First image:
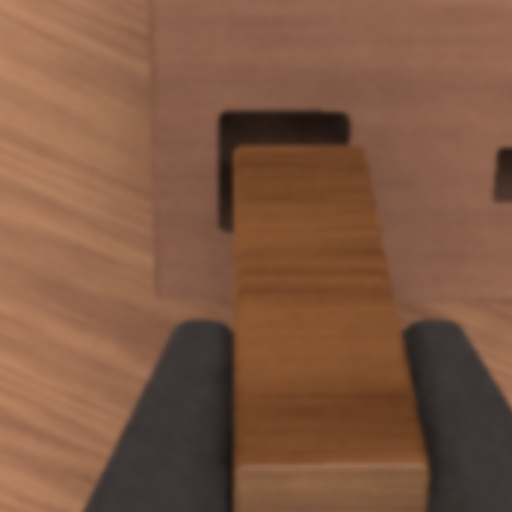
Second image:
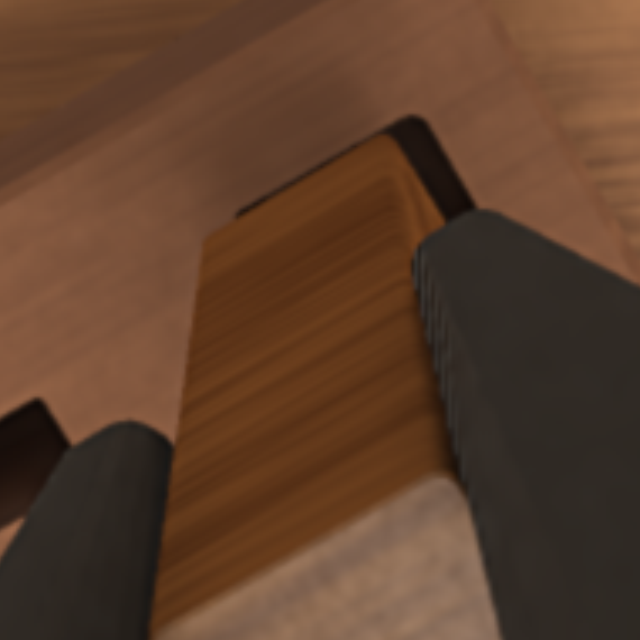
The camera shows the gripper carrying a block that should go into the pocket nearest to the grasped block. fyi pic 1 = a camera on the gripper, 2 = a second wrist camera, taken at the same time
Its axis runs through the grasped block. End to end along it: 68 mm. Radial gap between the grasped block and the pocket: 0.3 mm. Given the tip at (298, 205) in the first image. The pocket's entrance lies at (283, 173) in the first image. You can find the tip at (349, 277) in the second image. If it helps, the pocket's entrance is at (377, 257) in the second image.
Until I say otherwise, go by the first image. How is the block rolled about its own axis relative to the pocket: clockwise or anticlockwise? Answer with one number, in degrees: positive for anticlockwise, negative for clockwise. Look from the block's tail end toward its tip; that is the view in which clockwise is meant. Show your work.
Across its tip, its midline runs from (234, 206) to (363, 205)
Matched to the pocket, that would run from (234, 205) to (363, 206)
So it's rolled about 1° anticlockwise
Answer: +1

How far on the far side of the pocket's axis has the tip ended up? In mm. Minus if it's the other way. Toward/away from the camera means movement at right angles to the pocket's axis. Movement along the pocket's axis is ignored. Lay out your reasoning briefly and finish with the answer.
The first image: tip at (298, 205), pocket at (283, 173)
The second image: tip at (349, 277), pocket at (377, 257)
Let g be the gap along the axis, d the offset away from the first image's camera, and s the offset to the right in the first image
s ≈ 1.7 mm
In the first image it looks 3.8 mm out along the axis: 0.37 g + 0.93 d - 0.01 s = 3.8
In the second image it looks 1.0 mm out along the axis: 0.24 g - 0.88 d + 0.4 s = 1.0
Solving: g = 6.7 mm, d = 1.5 mm
Answer: +1.5

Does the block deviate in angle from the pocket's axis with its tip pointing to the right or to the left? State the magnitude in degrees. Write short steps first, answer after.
Tip at (298, 205)
50 mm back along its center line: (319, 426)
If it were straight, that would be at (312, 427)
The difference has a component of 6.7 px to the right
At about 11.35 px/mm, that's 6.7 / 11.35 = 0.6 mm
Its tail end leans asin(0.6 / 50) = 1° that way, so its tip points to the left
Answer: 1° left
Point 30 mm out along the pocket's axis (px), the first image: (287, 282)
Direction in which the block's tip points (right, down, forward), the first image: [-0.02, -0.52, 0.85]
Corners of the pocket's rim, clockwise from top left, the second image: (224, 219), (419, 107), (529, 295), (337, 405)
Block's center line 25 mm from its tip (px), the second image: (358, 388)
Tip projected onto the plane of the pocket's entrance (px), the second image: (346, 254)
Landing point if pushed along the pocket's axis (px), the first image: (297, 184)

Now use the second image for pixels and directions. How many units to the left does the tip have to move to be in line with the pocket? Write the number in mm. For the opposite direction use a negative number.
-2.2

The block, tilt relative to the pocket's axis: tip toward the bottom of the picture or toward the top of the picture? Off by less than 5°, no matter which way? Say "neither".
neither
